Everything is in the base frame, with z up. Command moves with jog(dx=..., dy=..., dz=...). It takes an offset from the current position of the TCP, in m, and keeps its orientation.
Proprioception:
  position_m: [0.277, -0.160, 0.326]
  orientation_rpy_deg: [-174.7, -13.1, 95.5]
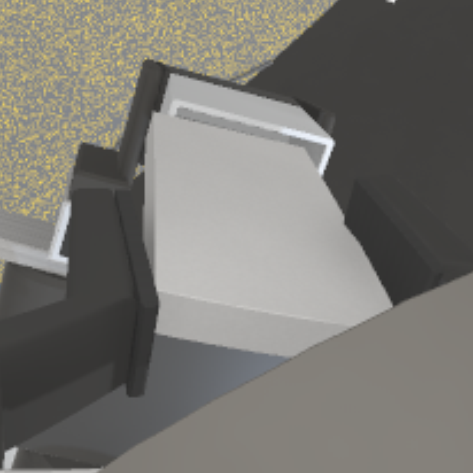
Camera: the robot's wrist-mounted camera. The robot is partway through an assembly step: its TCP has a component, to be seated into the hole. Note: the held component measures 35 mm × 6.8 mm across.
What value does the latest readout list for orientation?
[-174.7, -13.1, 95.5]
